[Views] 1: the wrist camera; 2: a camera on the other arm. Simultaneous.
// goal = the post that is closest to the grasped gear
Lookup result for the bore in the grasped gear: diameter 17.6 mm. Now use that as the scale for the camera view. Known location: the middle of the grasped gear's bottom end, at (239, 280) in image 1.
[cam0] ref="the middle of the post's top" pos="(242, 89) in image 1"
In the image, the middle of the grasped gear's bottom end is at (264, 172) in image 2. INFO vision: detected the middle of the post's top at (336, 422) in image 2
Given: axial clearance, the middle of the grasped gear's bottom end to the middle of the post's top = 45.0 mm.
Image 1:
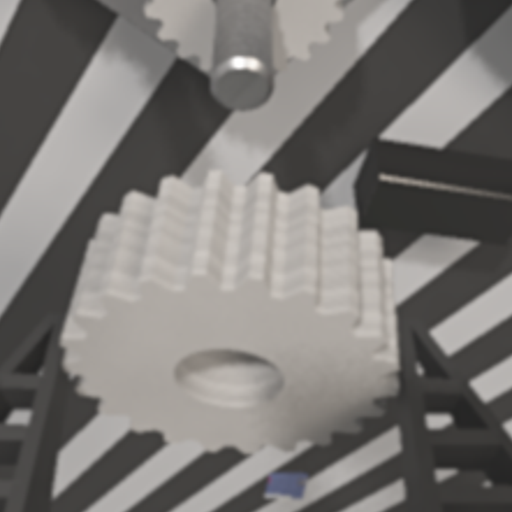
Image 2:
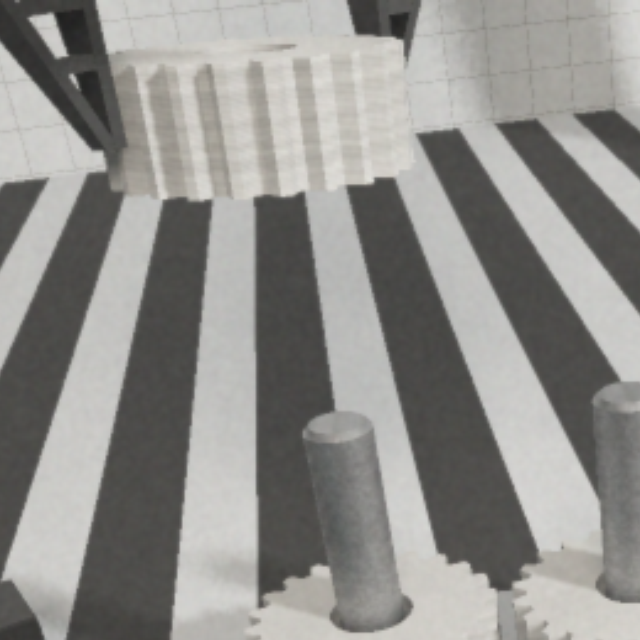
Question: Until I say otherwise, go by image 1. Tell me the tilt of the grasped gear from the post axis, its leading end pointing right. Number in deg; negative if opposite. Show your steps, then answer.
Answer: Leading end at (239, 280)
10 mm back along its center line: (234, 328)
If it were straight, that would be at (239, 327)
The difference has a component of 4.3 px left
At about 6.0 px/mm, that's 4.3 / 6.0 = 0.7 mm
Its tail end leans asin(0.7 / 10) = 4° that way, so its leading end points right
Answer: 4

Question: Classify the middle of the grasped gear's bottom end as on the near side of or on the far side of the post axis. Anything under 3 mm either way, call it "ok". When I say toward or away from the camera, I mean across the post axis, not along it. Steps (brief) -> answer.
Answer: Image 1: leading end at (239, 280), post at (242, 89)
Image 2: leading end at (264, 172), post at (336, 422)
Let g be the gap along the axis, d the offset away from image 1's camera, and s the offset to the right in image 1
s ≈ 0.3 mm
In image 1 it looks 33.0 mm out along the axis: 0.58 g + 0.81 d = 33.0
In image 2 it looks 44.5 mm out along the axis: 0.93 g + 0.31 d - 0.19 s = 44.5
Solving: g = 45.1 mm, d = 8.5 mm
Answer: far side

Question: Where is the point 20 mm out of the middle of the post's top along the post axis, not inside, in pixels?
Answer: (241, 151)

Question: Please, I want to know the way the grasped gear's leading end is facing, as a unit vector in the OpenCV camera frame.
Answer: [0.07, -0.74, 0.67]

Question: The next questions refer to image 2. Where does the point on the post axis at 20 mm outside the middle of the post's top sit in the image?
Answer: (317, 320)

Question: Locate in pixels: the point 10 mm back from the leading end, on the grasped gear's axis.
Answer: (255, 111)

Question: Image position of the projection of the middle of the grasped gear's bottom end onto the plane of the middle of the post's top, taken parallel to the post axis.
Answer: (311, 412)

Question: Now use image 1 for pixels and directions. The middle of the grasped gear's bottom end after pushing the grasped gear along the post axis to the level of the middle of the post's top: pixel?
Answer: (243, 120)

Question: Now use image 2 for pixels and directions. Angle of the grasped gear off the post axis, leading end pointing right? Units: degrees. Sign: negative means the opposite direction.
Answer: -3
